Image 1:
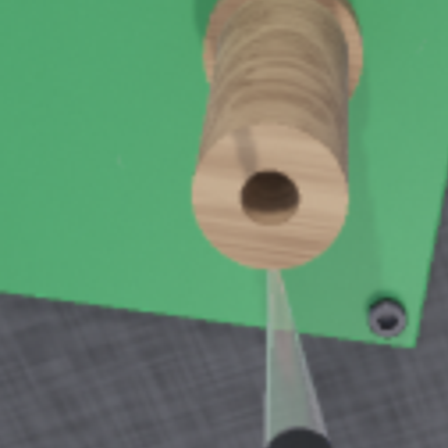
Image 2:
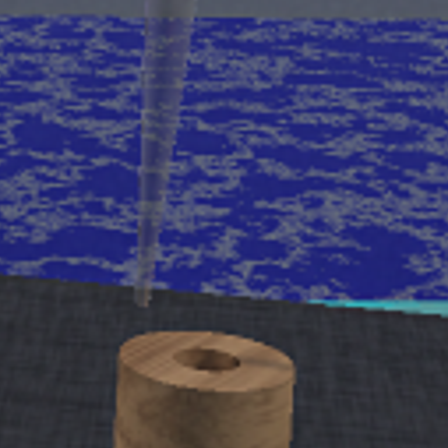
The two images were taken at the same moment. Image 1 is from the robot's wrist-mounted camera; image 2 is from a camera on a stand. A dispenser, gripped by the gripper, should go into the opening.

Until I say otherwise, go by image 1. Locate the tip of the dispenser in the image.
[274, 273]
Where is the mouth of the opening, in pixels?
[270, 198]
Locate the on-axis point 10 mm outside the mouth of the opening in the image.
[266, 232]
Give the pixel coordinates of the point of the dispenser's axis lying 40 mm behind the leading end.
[293, 415]
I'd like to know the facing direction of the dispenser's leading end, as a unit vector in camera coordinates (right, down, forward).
[-0.09, -0.50, 0.86]
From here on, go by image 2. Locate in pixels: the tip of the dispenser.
[141, 304]
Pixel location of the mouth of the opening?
[206, 359]
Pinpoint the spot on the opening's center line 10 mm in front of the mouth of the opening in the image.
[211, 273]
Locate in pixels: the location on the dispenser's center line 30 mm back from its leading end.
[165, 54]
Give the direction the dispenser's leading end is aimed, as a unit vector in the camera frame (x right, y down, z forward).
[-0.06, 0.97, 0.22]
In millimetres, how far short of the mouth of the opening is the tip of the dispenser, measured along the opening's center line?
5 mm
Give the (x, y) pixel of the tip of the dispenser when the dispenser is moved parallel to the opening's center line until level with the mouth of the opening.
[139, 347]
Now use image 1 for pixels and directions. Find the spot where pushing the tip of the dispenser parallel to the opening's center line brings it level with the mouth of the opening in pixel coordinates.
[275, 255]
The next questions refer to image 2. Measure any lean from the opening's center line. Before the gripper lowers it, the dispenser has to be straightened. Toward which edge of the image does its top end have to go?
Left
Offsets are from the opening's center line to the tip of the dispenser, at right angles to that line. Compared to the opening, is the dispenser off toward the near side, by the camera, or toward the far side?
Toward the far side, 2 mm.
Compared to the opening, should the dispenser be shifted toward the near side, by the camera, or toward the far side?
Toward the near side, 2 mm.
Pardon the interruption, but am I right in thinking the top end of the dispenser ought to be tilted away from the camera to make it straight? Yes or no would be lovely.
Yes
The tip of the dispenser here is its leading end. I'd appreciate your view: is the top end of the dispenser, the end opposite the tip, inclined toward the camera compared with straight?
Yes
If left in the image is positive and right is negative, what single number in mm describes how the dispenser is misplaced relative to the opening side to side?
+8 mm
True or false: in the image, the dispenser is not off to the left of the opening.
False
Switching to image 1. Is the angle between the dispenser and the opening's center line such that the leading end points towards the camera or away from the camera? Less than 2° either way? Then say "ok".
away
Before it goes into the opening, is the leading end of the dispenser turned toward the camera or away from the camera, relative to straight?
away
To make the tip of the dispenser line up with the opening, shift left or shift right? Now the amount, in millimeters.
left, 1 mm
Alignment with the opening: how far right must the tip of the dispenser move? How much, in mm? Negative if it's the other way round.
-1
